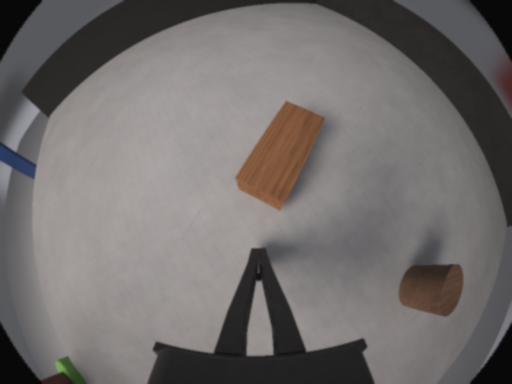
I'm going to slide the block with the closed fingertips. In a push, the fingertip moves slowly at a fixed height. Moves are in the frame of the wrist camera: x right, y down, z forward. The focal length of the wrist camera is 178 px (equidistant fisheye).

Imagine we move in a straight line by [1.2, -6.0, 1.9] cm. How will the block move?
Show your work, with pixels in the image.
The push goes from [258, 257] to [272, 183].
In the image, it goes mostly up.
The center of mass is at [284, 151]. Projected to the push's height, it's at [282, 156].
The push's line passes through the center of mass.
Pushing up, through the center of mass, slides it with almost no turn.
Answer: It slides along with almost no turn.
